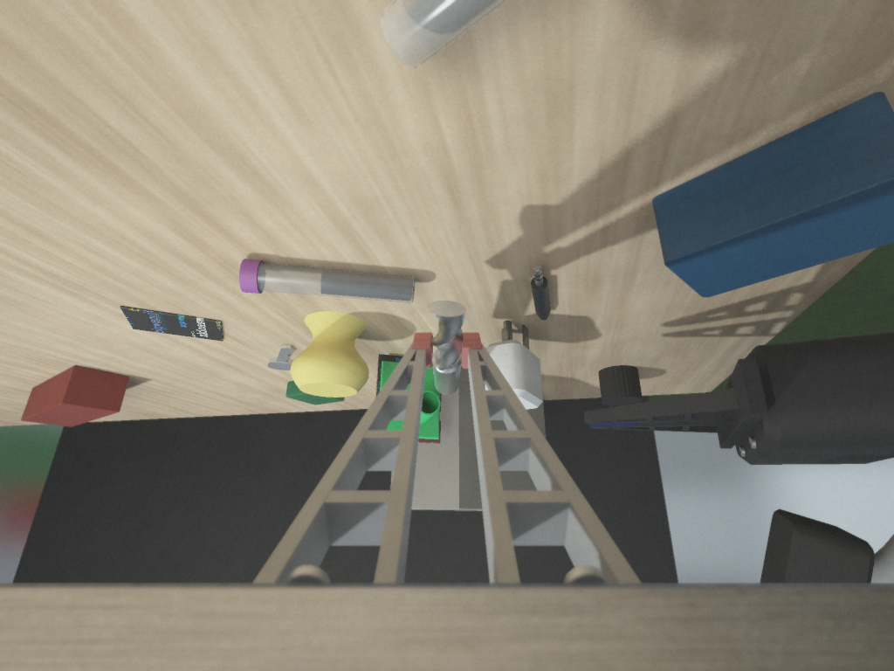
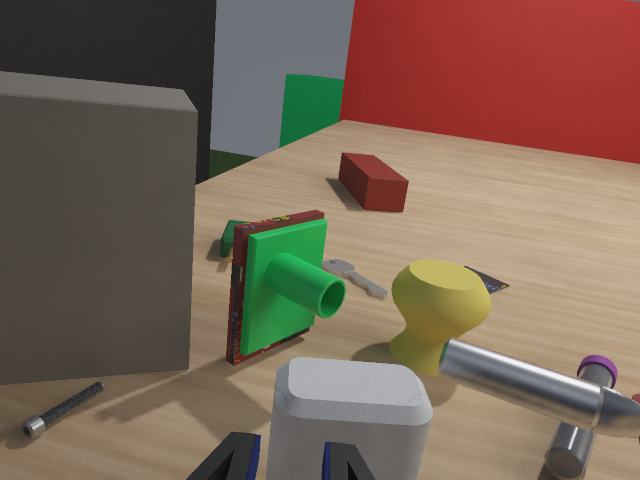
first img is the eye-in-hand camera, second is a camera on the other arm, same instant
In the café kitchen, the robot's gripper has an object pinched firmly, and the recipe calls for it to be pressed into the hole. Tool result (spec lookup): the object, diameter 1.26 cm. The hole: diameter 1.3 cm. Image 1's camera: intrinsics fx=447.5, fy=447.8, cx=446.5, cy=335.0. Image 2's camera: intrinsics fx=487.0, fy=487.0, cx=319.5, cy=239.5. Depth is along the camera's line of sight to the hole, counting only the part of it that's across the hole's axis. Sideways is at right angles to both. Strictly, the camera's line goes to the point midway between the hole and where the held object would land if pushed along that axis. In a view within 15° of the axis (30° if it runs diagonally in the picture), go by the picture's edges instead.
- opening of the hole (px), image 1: [428, 402]
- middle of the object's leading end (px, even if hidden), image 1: [446, 383]
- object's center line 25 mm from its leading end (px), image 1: [446, 369]
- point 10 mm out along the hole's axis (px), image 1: [431, 398]
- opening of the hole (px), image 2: [332, 299]
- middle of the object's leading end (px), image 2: [442, 355]
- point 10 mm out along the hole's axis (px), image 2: [354, 310]
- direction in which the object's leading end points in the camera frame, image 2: [-0.88, -0.24, 0.40]
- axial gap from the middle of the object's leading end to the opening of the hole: 44 mm
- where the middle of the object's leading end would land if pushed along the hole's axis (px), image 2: [332, 299]
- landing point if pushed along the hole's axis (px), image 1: [428, 402]
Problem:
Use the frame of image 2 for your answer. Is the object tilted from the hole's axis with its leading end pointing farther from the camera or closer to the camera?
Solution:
closer
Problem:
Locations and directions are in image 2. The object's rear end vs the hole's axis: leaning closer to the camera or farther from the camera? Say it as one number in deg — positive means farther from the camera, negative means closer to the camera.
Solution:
12.2
